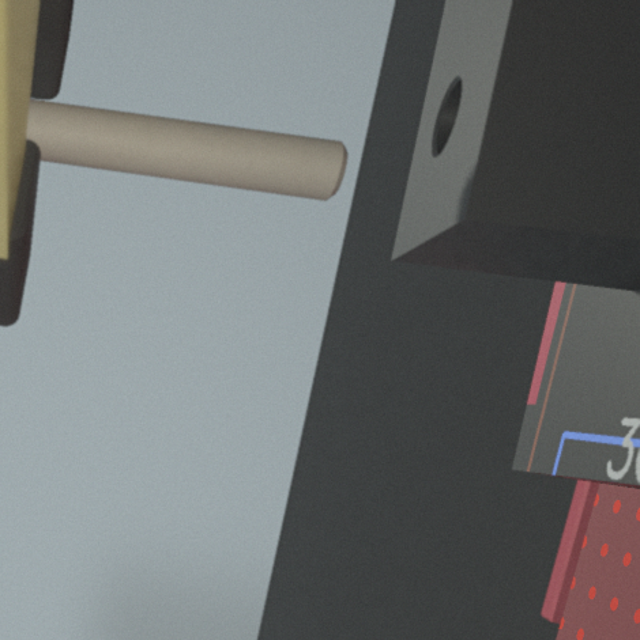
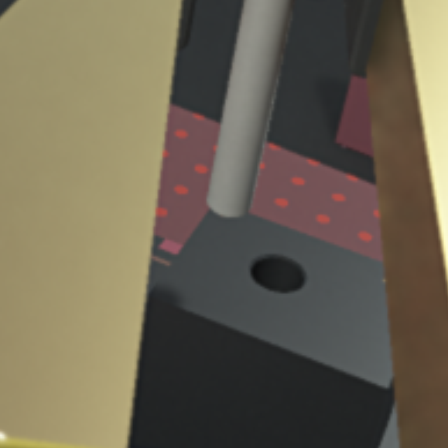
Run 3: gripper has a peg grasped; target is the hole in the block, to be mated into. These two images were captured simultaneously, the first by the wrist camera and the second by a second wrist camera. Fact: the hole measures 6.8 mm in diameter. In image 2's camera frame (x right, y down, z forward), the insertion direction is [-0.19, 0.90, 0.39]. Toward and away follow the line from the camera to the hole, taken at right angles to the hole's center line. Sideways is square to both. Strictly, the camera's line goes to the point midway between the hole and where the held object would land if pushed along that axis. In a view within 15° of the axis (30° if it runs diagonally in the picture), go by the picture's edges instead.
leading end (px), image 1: (339, 172)
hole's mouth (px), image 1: (446, 117)
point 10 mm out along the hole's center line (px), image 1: (340, 106)
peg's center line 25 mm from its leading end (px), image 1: (81, 136)
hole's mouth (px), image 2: (277, 273)
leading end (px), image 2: (228, 206)
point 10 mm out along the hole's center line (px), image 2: (293, 207)
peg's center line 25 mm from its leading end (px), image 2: (262, 34)
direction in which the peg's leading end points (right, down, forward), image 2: [-0.17, 0.87, 0.46]
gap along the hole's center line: 9.4 mm
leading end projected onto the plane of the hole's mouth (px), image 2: (215, 268)
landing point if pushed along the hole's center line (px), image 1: (442, 183)

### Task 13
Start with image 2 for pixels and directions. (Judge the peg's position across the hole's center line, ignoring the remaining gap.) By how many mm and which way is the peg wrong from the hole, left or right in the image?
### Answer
7.7 mm left

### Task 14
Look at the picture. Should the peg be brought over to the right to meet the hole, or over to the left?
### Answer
right

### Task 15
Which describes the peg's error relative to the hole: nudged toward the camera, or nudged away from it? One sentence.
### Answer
It's nudged toward the camera.

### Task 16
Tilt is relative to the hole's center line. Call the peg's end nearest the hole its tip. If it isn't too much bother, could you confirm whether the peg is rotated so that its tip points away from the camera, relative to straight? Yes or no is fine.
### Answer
Yes

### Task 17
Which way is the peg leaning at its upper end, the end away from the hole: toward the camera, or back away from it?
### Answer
Toward the camera

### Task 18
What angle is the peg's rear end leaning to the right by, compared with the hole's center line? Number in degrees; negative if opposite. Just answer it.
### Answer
-0.6

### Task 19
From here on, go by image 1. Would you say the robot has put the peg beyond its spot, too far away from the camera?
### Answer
No

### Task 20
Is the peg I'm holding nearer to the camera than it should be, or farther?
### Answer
It's nearer than it should be.
